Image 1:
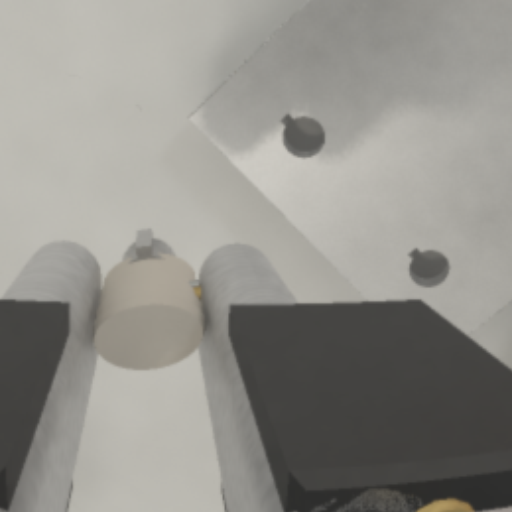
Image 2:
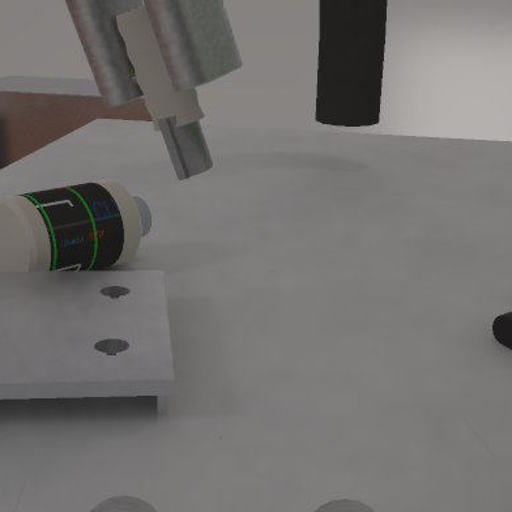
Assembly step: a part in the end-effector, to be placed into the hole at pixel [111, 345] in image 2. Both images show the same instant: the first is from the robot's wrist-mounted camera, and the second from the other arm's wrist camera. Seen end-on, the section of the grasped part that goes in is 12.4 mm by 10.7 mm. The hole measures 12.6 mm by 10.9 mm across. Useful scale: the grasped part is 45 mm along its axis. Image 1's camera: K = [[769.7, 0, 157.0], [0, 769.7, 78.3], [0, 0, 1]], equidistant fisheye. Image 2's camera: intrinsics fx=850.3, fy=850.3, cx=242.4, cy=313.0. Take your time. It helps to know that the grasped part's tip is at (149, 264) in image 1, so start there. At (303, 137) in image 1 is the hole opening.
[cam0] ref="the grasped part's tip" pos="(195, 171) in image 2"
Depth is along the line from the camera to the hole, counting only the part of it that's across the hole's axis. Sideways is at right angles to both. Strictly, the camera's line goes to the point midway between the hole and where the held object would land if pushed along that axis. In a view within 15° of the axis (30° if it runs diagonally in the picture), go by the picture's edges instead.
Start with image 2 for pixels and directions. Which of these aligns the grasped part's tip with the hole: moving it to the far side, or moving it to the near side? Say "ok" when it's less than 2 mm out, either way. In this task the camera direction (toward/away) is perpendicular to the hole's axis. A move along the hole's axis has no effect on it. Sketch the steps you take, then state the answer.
Image 2: tip at (195, 171), hole at (111, 345)
Image 1: tip at (149, 264), hole at (303, 137)
Let g be the gap along the axis, d the offset away from image 2's camera, and s the offset to the right in image 2
s ≈ 24.9 mm
In image 2 it looks 48.1 mm out along the axis: 0.91 g + 0.4 d - 0.02 s = 48.1
In image 1 it looks -21.7 mm across the axis (right is positive): 0.84 d - 0.54 s = -21.7
Solving: g = 57.7 mm, d = -9.8 mm
Final answer: far side
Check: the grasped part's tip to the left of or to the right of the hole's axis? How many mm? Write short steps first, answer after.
Tip at (195, 171), hole at (111, 345)
Gap along the axis ≈ 57.4 mm
Pushed straight in, it lands at (193, 357)
Its miss has a component of 81.3 px right
Scale that way ≈ 3.26 px/mm
Offset = 81.3 / 3.26 = 24.9 mm
Final answer: right, 24.9 mm
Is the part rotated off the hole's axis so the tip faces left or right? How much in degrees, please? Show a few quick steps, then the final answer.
Tip at (195, 171)
30 mm back along its center line: (159, 65)
If it were straight, that would be at (197, 59)
The difference has a component of 38.1 px left
At about 3.76 px/mm, that's 38.1 / 3.76 = 10.1 mm
Its rear end leans asin(10.1 / 30) = 20° that way, so its tip points right
Final answer: right, 20 degrees
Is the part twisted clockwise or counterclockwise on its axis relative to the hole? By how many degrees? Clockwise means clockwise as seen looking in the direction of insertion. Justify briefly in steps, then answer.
Across its tip, its midline runs from (181, 173) to (210, 168)
Matched to the hole, that would run from (178, 177) to (212, 165)
So it's rolled about 37° clockwise
Final answer: clockwise, 37 degrees
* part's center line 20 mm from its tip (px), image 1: (149, 290)
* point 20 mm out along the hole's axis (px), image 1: (297, 161)
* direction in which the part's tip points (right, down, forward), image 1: [-0.01, 0.02, 1.00]
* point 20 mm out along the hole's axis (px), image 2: (110, 285)
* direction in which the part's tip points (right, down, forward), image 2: [0.31, 0.88, 0.36]
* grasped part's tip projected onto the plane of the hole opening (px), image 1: (208, 171)
